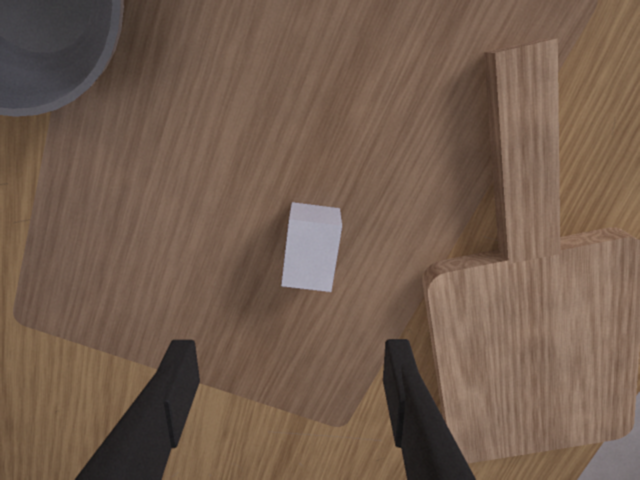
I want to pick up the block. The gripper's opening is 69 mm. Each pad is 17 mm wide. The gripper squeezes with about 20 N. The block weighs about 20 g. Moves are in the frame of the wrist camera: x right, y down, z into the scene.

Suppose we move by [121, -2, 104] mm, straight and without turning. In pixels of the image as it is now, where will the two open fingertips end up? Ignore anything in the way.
[446, 310] and [561, 310]

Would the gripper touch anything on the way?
Yes.
